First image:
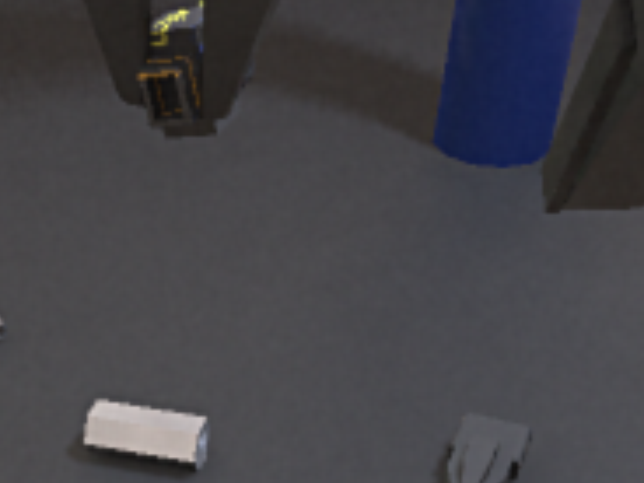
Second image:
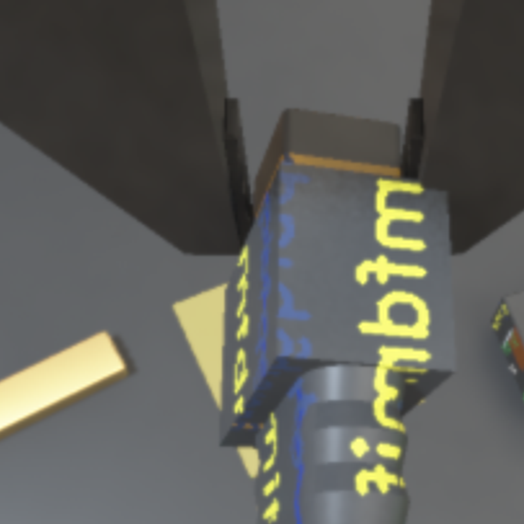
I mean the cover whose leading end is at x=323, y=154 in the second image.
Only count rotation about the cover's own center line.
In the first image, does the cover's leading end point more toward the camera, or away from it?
Toward
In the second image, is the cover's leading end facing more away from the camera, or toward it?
Away
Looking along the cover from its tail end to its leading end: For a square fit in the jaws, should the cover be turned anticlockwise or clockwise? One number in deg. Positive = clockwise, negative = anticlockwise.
-15
